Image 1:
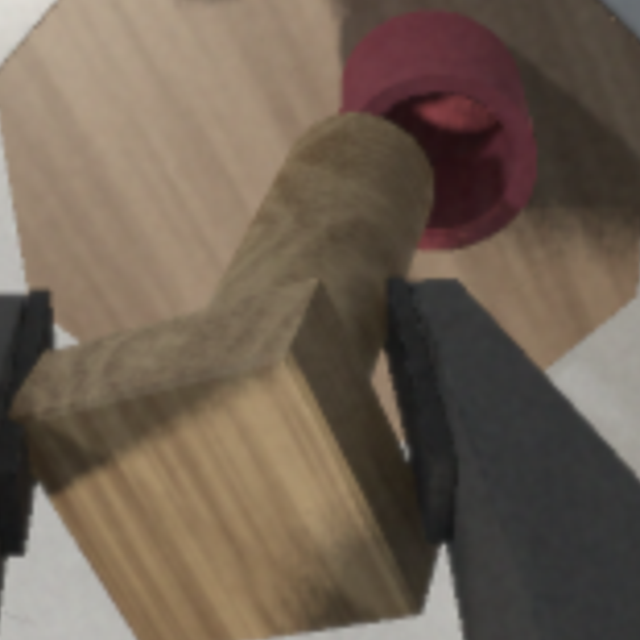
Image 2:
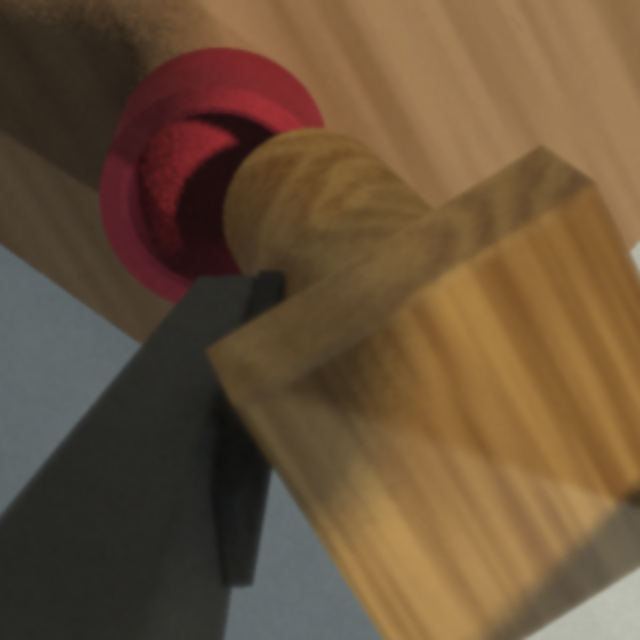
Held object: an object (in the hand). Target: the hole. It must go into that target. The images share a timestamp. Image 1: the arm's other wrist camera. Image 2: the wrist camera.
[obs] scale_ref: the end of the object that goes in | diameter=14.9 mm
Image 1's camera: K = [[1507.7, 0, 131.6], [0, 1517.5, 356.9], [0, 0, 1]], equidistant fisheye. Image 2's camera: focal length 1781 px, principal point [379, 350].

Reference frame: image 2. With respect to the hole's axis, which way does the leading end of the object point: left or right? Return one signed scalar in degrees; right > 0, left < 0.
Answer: -12
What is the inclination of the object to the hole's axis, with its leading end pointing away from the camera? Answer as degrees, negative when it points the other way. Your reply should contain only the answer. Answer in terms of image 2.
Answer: 1
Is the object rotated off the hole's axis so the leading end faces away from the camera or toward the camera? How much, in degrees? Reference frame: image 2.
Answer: 1° away
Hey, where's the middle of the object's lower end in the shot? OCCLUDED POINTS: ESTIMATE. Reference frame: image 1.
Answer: [363, 172]
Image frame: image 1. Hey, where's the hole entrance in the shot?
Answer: [438, 165]
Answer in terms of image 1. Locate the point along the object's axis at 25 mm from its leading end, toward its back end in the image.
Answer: [304, 308]
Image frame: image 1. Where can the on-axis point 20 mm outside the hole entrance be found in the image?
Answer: [449, 273]
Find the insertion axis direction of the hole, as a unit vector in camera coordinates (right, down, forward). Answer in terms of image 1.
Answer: [0.12, -0.58, 0.80]
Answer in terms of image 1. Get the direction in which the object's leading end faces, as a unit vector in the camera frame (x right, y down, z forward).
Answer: [0.33, -0.56, 0.76]
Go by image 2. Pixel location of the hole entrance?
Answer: [216, 201]
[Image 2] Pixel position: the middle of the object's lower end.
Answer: [305, 207]
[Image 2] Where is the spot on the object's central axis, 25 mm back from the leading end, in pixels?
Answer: [382, 301]
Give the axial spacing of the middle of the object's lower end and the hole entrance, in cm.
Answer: 0.24
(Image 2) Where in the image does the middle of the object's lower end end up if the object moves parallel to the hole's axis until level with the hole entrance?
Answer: [305, 199]
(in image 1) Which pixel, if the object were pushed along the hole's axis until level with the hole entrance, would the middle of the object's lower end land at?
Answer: [363, 161]
